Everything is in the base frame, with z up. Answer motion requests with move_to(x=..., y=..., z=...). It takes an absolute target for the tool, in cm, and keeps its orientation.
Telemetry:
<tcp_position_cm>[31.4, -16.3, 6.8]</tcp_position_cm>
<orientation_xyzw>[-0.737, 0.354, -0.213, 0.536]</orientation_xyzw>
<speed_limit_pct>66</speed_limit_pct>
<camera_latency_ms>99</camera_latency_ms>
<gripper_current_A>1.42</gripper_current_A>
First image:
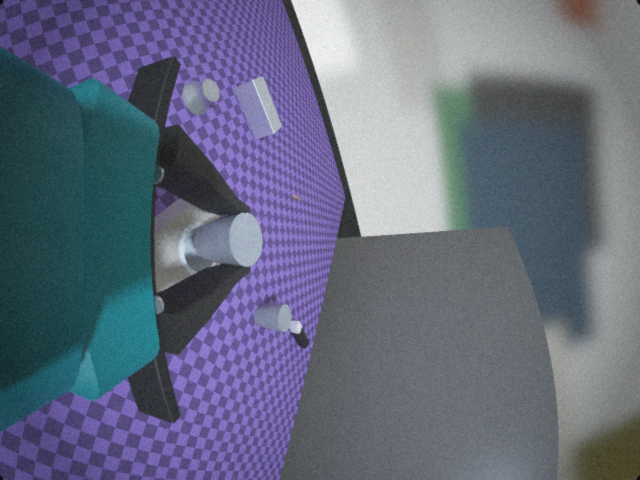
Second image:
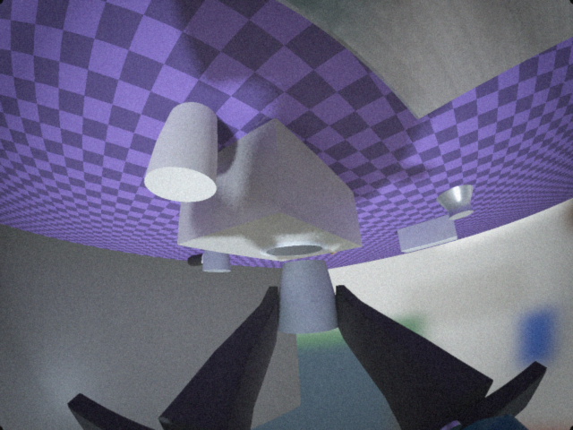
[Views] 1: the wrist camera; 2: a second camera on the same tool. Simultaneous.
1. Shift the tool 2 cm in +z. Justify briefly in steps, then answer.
Now at [31.4, -16.3, 6.8]
Move by [0.0, 0.0, 2.0]
x: 31.4 + 0.0 = 31.4
y: -16.3 + 0.0 = -16.3
z: 6.8 + 2.0 = 8.8
Answer: move_to(x=31.4, y=-16.3, z=8.8)
